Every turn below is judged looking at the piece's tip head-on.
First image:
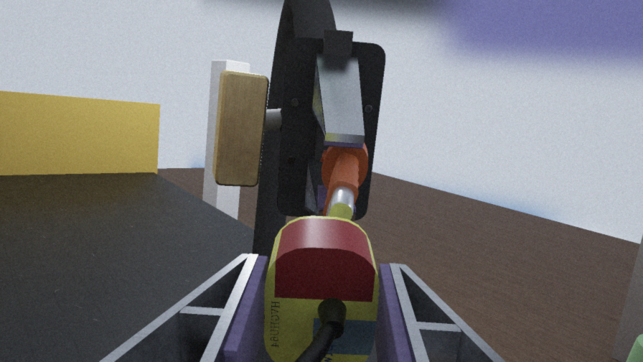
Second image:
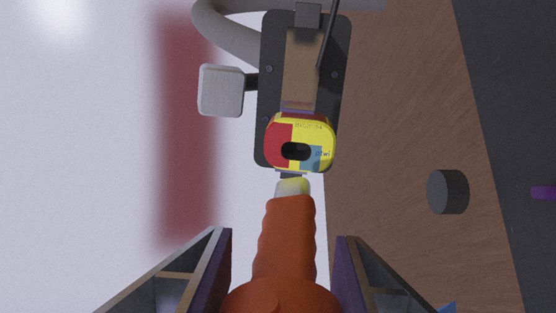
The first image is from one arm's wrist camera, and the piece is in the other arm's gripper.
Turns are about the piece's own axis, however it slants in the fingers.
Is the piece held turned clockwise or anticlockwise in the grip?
clockwise
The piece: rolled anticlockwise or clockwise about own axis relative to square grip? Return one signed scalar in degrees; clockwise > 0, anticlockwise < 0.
+14
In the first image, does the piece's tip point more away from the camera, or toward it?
toward
